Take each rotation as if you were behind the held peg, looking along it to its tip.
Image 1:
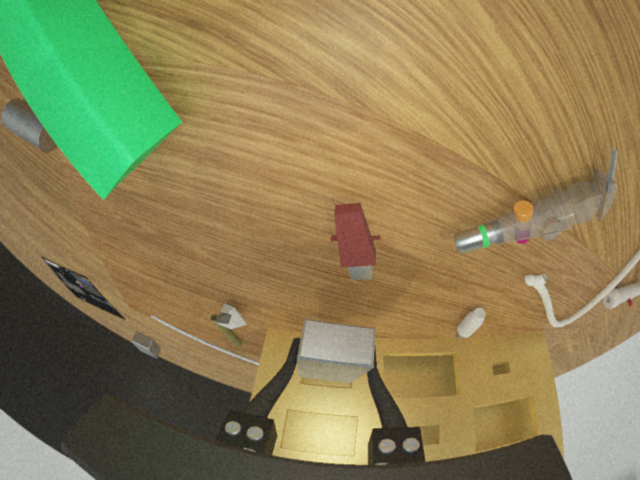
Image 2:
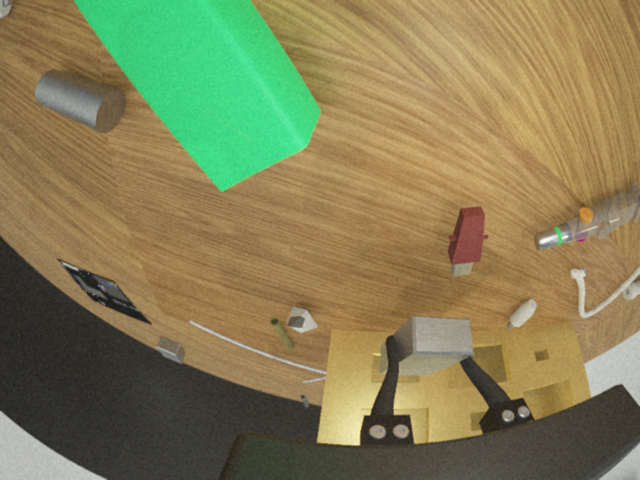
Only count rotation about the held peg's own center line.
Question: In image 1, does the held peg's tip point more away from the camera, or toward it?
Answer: Away
